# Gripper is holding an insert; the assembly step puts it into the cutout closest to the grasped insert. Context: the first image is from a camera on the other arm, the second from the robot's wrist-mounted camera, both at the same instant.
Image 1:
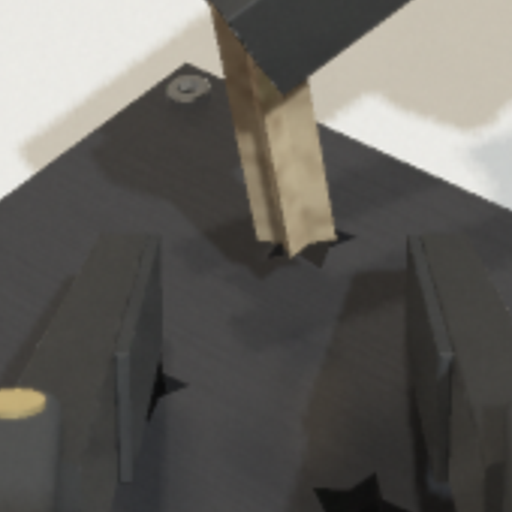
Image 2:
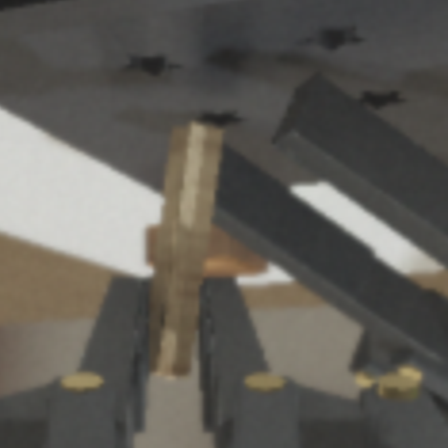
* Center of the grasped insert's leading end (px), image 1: [298, 231]
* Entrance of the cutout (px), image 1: [308, 237]
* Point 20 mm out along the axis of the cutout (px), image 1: [298, 99]
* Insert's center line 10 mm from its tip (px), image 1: [284, 155]
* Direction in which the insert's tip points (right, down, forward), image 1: [0.14, 0.75, 0.65]
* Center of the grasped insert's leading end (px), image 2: [200, 130]
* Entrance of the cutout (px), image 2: [150, 64]
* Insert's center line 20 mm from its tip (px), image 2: [183, 250]
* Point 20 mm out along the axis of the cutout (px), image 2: [148, 186]
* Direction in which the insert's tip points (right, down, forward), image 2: [0.13, -0.99, 0.06]
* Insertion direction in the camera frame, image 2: [0.01, -0.99, 0.10]
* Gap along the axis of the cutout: 9.2 mm
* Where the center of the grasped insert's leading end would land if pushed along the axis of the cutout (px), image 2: [201, 76]
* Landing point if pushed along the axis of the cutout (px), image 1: [303, 292]

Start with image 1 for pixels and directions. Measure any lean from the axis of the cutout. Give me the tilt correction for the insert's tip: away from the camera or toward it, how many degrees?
Away from the camera, 5°

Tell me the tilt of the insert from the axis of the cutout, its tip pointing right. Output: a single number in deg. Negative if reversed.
5

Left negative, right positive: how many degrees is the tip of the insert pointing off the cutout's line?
5°

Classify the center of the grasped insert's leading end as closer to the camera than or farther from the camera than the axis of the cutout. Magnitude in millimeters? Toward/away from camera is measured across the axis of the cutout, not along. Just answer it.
9.3 mm closer

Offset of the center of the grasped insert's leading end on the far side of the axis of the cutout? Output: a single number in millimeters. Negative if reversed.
-9.3

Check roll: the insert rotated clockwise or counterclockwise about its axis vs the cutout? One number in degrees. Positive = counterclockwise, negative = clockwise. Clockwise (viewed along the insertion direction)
-24

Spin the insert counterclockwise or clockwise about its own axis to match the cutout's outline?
Counterclockwise
